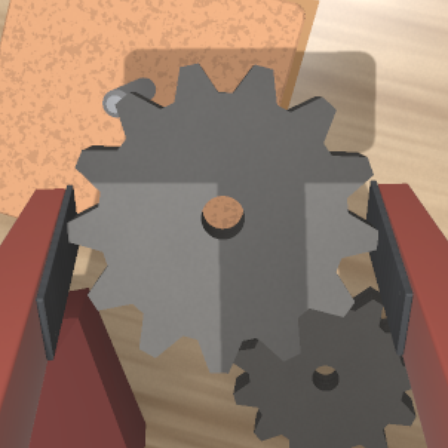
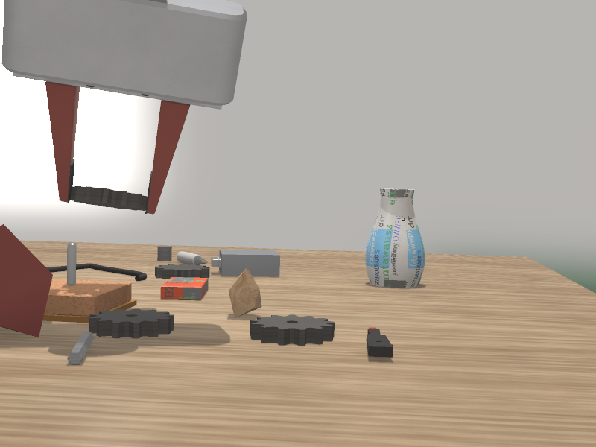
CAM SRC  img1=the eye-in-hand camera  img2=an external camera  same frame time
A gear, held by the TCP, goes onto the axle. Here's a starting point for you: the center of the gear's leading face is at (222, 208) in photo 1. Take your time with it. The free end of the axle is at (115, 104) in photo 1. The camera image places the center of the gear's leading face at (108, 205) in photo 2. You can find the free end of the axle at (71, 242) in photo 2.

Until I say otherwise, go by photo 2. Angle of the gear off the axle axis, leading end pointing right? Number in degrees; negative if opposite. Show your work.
Leading end at (108, 205)
10 mm back along its center line: (110, 191)
If it were straight, that would be at (108, 190)
The difference has a component of 1.8 px right
At about 1.48 px/mm, that's 1.8 / 1.48 = 1.2 mm
Its tail end leans asin(1.2 / 10) = 7° that way, so its leading end points left
Answer: -7
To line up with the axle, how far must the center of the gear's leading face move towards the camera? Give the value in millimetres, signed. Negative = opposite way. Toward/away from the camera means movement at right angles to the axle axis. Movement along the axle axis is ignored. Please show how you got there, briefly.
Photo 2: leading end at (108, 205), axle at (71, 242)
Photo 1: leading end at (222, 208), axle at (115, 104)
Let g be the gap along the axis, d the offset away from photo 2's camera, and s the offset to the right in photo 2
s ≈ 24.8 mm
In photo 2 it looks 25.9 mm out along the axis: 1.0 g + 0.08 d = 25.9
In photo 1 it looks 25.3 mm across the axis (down is positive): -0.94 d + 0.35 s = 25.3
Solving: g = 27.3 mm, d = -17.7 mm
Answer: -17.7
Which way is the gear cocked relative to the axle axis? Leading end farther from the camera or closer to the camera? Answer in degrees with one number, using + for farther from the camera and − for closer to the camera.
-5
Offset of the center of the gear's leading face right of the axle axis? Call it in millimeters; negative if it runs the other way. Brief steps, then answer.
Leading end at (108, 205), axle at (71, 242)
Gap along the axis ≈ 27.5 mm
Pushed straight on, it lands at (108, 244)
Its miss has a component of 36.4 px right
Scale that way ≈ 1.47 px/mm
Offset = 36.4 / 1.47 = 24.8 mm
Answer: 24.8
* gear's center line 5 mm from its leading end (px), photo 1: (222, 213)
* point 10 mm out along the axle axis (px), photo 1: (102, 110)
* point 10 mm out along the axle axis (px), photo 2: (71, 228)
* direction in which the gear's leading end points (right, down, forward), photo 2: [-0.12, 0.99, -0.06]
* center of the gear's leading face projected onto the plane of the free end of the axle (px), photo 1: (237, 174)
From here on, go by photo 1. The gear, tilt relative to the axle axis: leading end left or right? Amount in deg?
6° left
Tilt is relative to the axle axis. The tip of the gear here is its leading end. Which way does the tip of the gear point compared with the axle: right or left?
Left
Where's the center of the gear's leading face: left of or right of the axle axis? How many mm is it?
26.7 mm right
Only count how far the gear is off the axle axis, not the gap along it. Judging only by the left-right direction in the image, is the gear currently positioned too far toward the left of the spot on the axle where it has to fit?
No
